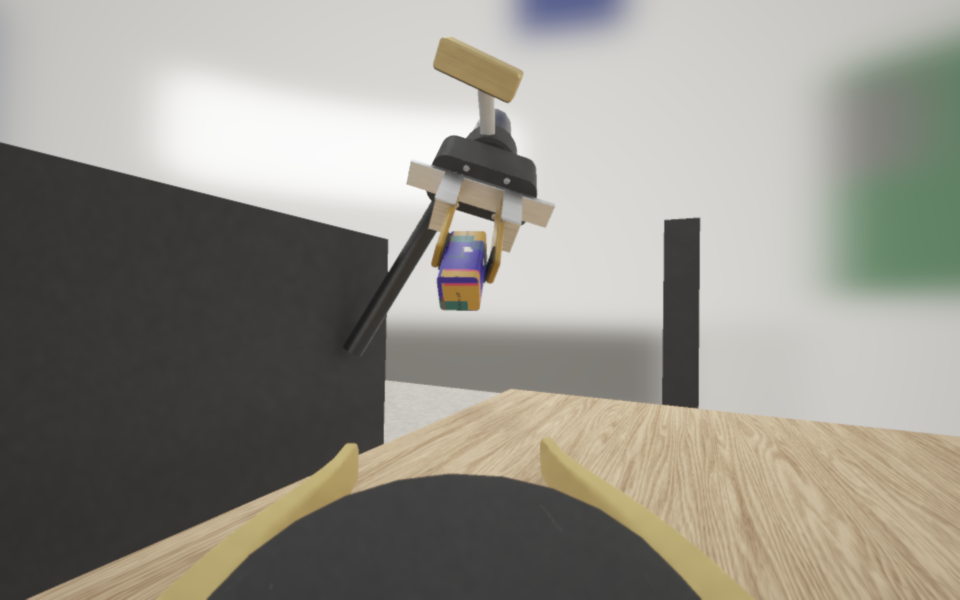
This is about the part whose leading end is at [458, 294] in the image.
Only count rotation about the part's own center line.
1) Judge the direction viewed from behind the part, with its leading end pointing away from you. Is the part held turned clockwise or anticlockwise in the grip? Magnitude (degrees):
Clockwise, 19°
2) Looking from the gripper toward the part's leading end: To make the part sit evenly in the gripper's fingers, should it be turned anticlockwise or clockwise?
Anticlockwise
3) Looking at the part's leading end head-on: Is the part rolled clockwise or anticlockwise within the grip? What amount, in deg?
Anticlockwise, 19°
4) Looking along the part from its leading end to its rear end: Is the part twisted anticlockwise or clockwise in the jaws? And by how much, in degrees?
Anticlockwise, 19°
